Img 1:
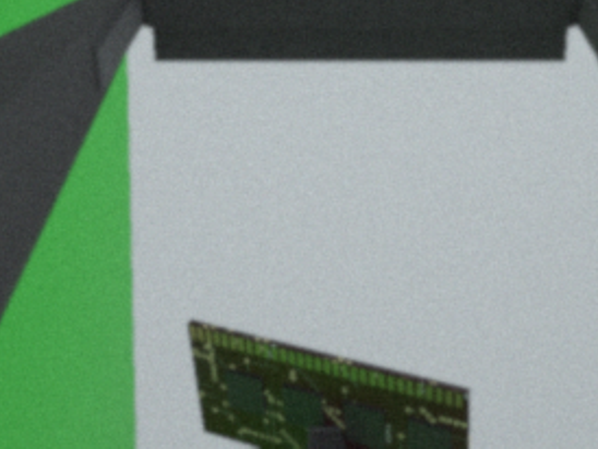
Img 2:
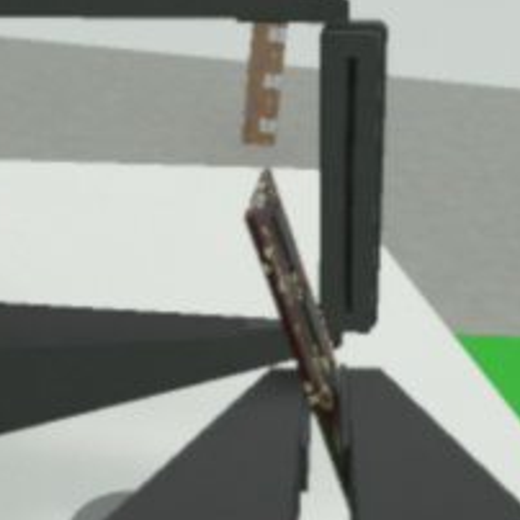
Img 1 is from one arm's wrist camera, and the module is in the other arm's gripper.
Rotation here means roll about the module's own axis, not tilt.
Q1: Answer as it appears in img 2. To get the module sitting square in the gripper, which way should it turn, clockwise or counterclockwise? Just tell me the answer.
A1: clockwise

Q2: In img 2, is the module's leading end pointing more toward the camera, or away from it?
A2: away

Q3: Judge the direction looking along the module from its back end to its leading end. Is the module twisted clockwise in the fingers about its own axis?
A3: no
